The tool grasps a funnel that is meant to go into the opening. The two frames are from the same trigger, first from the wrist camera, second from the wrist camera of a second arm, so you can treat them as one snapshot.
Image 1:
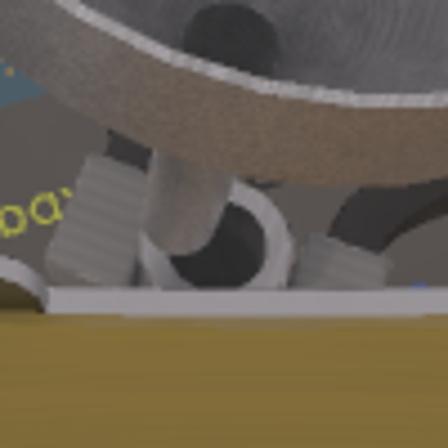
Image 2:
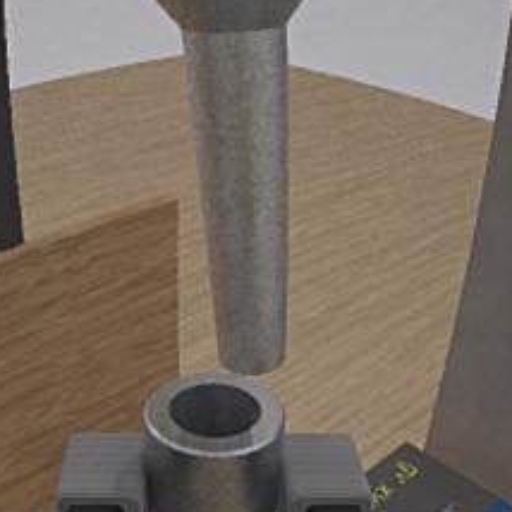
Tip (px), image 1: x=178, y=220
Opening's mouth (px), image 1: x=217, y=245
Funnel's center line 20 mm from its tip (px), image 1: x=201, y=144
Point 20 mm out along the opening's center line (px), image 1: x=226, y=174
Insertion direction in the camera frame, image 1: [-0.08, 0.58, 0.81]
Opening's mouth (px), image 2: x=215, y=409
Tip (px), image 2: x=252, y=356
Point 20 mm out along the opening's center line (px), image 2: x=219, y=265
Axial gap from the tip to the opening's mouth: 7.0 mm
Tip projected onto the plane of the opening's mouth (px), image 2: x=249, y=402
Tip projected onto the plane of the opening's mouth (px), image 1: x=176, y=243

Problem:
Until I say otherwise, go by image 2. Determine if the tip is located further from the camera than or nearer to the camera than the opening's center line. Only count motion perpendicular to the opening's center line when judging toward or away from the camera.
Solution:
Further

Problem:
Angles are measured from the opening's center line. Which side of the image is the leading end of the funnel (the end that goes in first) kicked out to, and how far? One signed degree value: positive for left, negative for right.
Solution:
-5°

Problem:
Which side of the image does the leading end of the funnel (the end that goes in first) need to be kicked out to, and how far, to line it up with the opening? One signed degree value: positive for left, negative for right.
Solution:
5°

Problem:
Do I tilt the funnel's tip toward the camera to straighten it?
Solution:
Yes.

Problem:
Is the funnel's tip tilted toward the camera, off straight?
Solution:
No.
